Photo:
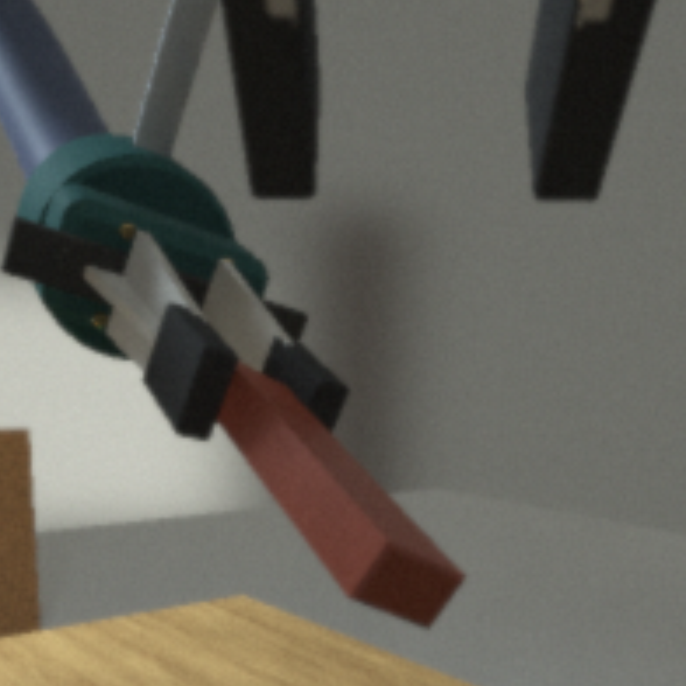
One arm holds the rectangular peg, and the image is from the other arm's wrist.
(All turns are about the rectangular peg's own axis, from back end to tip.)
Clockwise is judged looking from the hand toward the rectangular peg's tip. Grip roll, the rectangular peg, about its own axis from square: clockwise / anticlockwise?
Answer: Anticlockwise
